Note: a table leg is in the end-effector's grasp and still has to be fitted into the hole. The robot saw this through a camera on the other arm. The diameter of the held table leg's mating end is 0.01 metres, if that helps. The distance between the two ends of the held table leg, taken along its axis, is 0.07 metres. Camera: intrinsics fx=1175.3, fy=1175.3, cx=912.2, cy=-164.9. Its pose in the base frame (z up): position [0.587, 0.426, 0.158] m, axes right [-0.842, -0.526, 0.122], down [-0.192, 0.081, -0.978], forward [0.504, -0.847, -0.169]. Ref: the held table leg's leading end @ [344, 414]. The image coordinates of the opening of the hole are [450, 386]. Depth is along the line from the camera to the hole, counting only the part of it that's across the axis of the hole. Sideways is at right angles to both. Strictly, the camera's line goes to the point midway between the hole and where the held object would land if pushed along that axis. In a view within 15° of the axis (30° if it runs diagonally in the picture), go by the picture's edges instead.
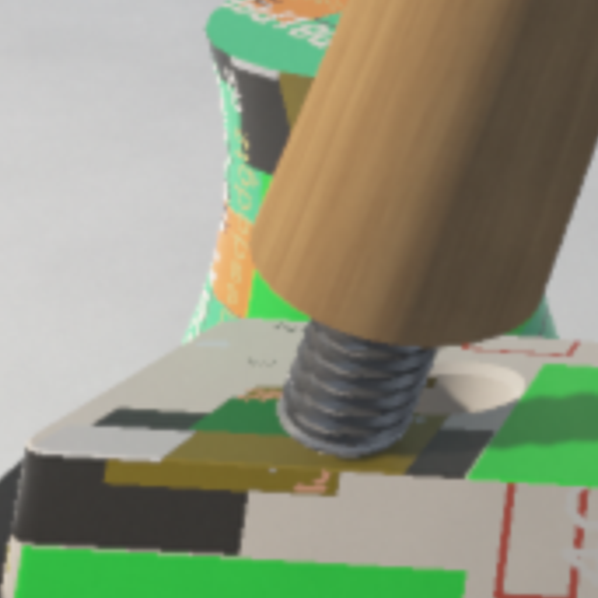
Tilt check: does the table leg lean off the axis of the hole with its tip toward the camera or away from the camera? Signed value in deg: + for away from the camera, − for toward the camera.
17
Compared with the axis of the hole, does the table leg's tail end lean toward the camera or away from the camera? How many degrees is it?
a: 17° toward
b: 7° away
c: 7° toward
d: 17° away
a
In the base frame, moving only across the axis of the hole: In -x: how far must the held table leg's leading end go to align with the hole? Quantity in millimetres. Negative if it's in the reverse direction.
-2.6
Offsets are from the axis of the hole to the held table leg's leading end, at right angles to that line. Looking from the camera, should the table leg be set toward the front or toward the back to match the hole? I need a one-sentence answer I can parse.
It should be set toward the back.
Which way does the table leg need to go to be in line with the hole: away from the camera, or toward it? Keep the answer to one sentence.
It needs to go away from the camera.
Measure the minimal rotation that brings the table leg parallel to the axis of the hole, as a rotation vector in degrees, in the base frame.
[1, 20, 4]
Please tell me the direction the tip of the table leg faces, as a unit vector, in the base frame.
[0.19, 0.20, -0.96]
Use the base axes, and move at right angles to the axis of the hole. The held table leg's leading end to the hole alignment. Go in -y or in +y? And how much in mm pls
-y, 12.0 mm
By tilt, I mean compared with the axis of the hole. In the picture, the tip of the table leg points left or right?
left
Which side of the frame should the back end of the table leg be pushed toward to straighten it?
Left
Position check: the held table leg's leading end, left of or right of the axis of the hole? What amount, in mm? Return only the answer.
Left, 7.8 mm
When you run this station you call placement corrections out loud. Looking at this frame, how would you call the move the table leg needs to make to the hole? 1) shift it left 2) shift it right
2
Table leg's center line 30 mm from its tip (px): [479, 64]
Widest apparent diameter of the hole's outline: 133 px
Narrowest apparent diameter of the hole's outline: 45 px
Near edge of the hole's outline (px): [449, 410]
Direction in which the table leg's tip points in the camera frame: [-0.38, 0.92, 0.09]
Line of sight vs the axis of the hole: 71°
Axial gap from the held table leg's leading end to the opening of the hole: 1.8 mm
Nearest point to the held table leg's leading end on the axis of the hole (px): [453, 365]
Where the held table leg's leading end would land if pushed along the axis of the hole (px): [340, 438]
